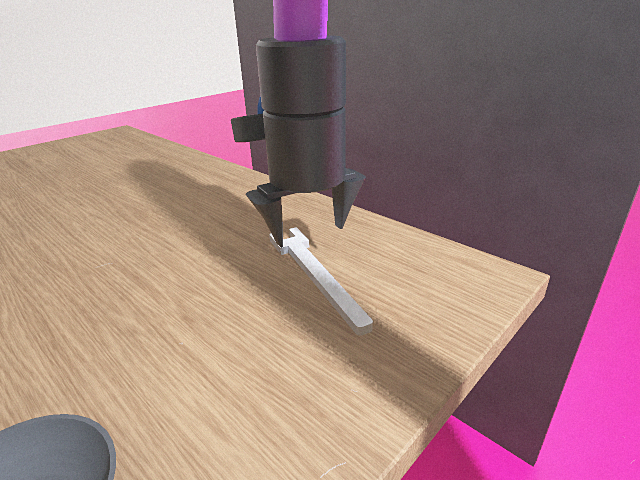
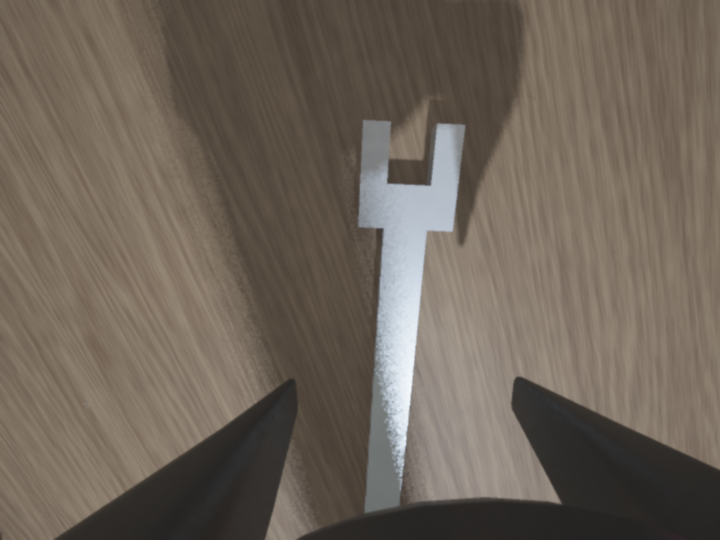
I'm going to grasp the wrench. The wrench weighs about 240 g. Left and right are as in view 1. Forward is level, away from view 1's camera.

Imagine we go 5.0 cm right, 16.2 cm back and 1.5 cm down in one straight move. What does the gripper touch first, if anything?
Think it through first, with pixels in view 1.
Path of the gripper's tip: (310, 236) to (381, 373)
Height above the table: 4.1 cm to 2.6 cm
Nothing is in the way.
Answer: Nothing
